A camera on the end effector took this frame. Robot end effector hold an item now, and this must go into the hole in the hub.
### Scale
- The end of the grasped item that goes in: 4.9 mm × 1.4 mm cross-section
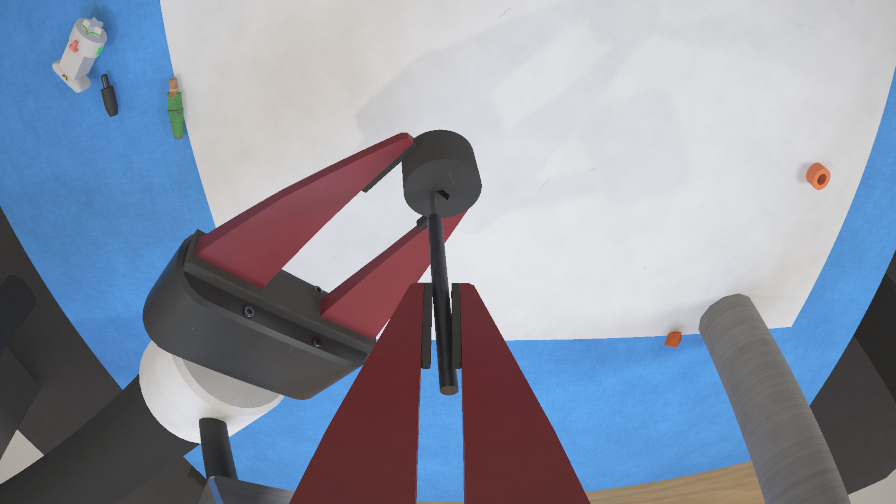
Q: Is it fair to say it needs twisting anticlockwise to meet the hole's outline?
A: Yes
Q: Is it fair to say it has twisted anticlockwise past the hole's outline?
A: No
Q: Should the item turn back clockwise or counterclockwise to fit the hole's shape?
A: counterclockwise
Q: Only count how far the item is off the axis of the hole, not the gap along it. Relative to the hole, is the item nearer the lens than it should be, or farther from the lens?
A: Nearer
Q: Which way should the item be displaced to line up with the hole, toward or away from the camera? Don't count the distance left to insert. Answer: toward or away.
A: away
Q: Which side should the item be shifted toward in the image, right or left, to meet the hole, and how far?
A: Right, 3.5 mm
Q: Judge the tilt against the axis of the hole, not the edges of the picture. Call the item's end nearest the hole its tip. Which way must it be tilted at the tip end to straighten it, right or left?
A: left
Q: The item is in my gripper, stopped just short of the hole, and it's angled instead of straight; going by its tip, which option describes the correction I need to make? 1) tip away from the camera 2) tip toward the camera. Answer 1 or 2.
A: 1
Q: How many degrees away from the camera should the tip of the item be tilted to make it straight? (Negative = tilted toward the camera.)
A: 2°
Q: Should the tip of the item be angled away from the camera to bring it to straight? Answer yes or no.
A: yes
